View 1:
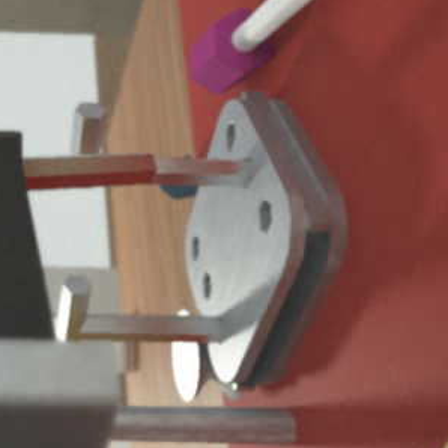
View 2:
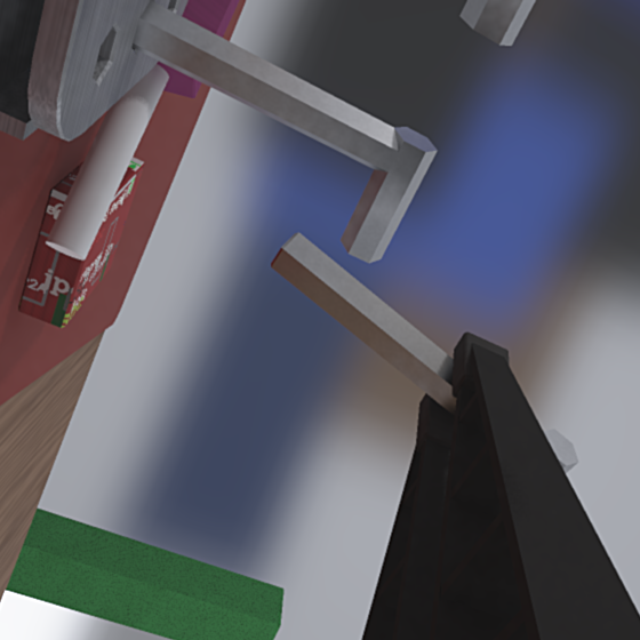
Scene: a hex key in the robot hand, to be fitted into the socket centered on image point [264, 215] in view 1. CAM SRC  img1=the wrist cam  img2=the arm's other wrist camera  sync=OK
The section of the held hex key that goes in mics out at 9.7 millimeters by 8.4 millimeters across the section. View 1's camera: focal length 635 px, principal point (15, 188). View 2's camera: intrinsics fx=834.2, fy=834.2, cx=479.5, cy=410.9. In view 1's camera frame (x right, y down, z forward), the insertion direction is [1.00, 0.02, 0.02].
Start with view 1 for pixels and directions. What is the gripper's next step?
Swing the hex key's back end 4 degrees up in the image and 18 degrees farther from the camera, pivoting on its tip. Shift the hex key 13.1 mm down in the image and 13.3 mm farther from the camera. Then push it straight in.
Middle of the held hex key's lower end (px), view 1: (149, 167)
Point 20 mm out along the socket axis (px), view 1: (198, 214)
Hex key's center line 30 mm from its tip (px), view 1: (51, 172)
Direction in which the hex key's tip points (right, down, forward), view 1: [0.94, -0.05, 0.33]
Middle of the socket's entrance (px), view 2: (107, 54)
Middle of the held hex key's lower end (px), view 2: (284, 249)
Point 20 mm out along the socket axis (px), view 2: (223, 112)
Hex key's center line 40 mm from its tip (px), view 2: (447, 381)
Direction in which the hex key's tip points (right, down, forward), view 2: [-0.77, -0.63, -0.13]
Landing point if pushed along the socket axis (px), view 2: (77, 155)
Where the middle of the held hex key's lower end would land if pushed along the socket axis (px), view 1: (284, 171)
